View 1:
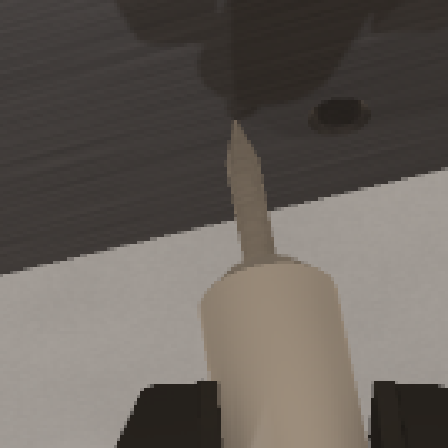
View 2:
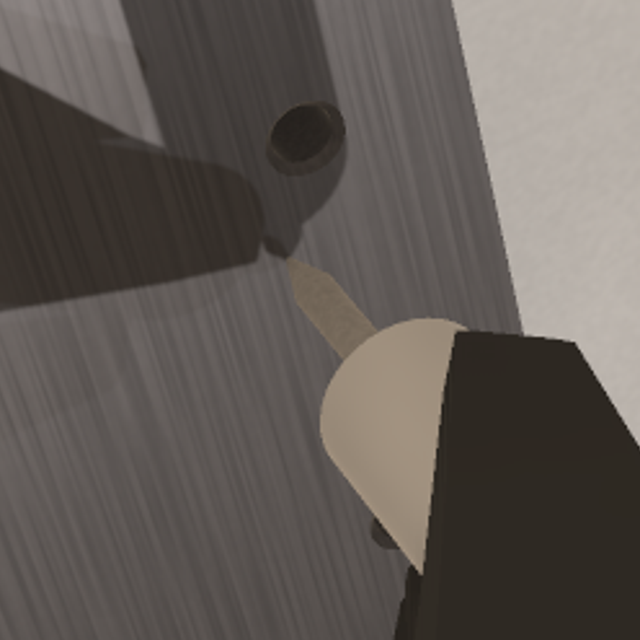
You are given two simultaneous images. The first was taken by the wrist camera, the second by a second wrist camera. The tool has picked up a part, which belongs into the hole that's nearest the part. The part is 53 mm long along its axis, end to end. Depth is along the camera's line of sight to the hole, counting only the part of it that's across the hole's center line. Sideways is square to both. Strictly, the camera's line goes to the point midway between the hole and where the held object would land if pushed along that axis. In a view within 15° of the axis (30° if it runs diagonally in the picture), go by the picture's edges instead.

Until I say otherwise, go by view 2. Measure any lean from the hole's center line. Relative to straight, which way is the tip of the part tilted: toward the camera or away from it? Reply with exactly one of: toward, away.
away
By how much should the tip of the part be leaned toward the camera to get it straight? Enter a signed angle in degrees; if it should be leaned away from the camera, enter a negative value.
3°
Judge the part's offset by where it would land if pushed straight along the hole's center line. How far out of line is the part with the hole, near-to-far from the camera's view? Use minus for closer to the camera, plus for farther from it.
+6 mm
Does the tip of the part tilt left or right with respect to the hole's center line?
left
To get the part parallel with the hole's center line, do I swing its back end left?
yes
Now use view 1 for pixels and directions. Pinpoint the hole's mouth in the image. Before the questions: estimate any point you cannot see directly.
[339, 117]
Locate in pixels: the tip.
[235, 122]
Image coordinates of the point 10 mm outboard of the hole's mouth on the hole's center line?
[352, 228]
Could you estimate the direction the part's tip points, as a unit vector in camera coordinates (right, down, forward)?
[-0.12, -0.86, 0.50]
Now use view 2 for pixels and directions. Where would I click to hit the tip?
[289, 260]
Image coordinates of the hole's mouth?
[305, 138]
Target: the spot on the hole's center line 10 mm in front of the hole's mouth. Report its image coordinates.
[378, 233]
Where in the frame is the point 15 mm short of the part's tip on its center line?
[400, 393]
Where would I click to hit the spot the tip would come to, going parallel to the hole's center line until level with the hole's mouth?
[288, 258]
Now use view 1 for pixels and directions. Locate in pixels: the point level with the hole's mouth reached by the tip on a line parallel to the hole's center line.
[235, 120]
